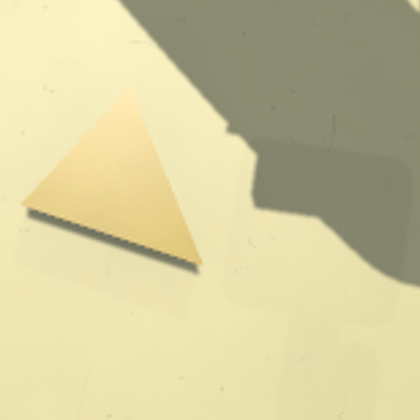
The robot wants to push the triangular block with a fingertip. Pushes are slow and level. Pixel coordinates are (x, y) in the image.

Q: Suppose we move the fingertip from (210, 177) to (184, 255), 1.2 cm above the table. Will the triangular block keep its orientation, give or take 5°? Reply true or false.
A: false
